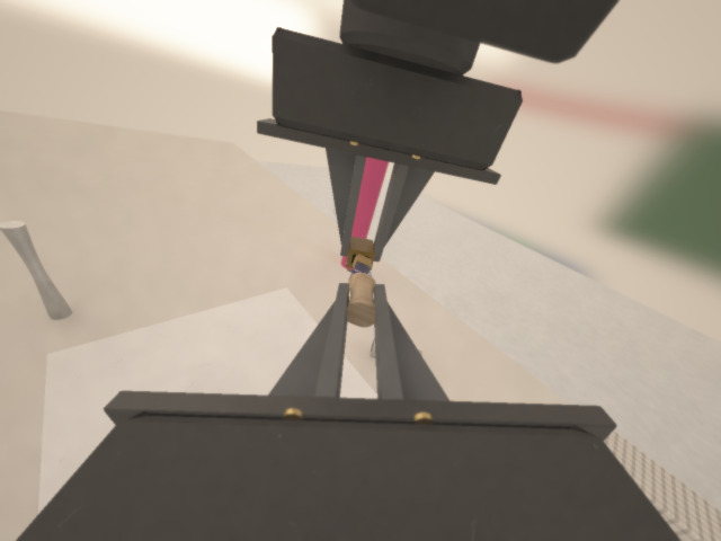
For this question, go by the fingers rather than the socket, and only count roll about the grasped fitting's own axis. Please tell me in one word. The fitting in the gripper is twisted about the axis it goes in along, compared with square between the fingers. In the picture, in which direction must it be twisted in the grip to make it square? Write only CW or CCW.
CCW
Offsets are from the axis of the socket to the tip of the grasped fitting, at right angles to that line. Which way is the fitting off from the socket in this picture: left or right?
right
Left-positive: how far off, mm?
-2 mm
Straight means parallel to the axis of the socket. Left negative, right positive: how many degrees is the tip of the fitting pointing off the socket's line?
2°
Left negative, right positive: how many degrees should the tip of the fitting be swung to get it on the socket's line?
-2°
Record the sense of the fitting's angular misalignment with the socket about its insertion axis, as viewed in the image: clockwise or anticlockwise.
clockwise
